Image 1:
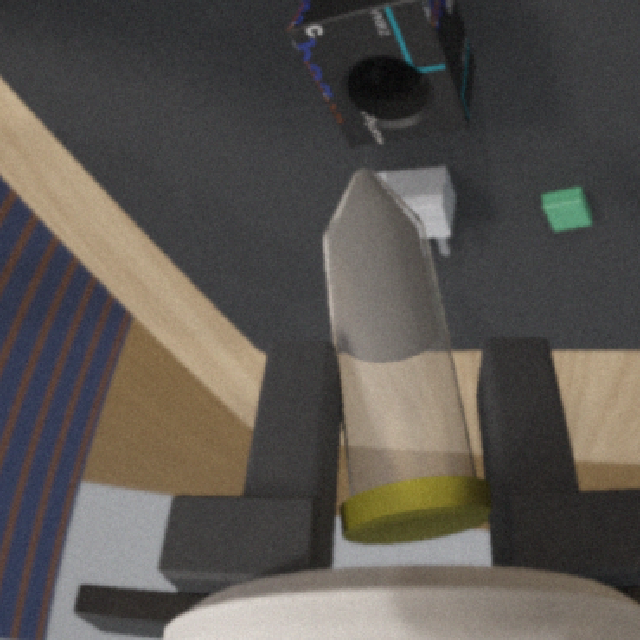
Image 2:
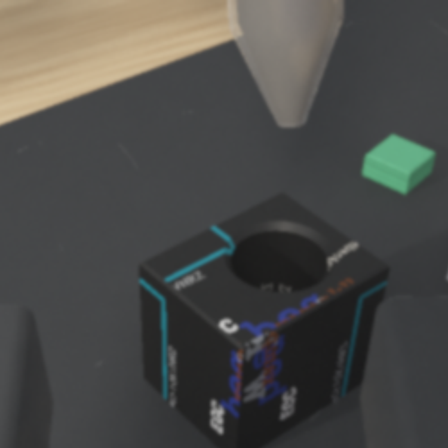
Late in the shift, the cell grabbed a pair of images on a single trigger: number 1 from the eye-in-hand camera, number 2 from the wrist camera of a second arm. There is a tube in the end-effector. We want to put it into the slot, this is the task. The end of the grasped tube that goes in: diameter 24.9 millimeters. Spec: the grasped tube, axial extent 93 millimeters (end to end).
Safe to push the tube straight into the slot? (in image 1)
No. Tilt the tube's back end 15.0 degrees left and 4.7 degrees away from the camera, pivoting on its tip. Then guide it straight in.
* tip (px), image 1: (365, 177)
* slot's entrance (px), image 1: (386, 93)
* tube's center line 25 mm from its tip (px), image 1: (376, 246)
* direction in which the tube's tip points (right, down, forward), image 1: [-0.14, -0.91, 0.39]
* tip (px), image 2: (291, 123)
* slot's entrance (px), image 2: (279, 255)
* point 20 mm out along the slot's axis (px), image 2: (285, 191)
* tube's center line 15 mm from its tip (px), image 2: (288, 56)
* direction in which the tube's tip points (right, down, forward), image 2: [0.11, 0.82, 0.57]
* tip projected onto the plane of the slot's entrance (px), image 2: (278, 255)
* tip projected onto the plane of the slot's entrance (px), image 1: (386, 92)

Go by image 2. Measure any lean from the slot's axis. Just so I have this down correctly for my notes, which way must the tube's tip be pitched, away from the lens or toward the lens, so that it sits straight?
Away
